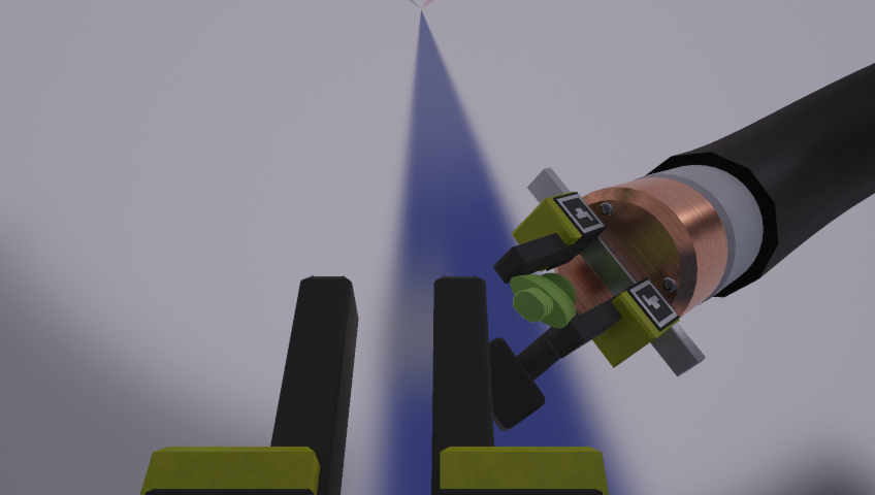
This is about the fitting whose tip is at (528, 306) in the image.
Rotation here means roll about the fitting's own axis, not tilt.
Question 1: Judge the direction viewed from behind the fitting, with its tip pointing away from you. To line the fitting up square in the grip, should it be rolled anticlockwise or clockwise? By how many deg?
Anticlockwise, 11 degrees
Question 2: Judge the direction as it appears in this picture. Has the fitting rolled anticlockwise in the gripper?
Yes
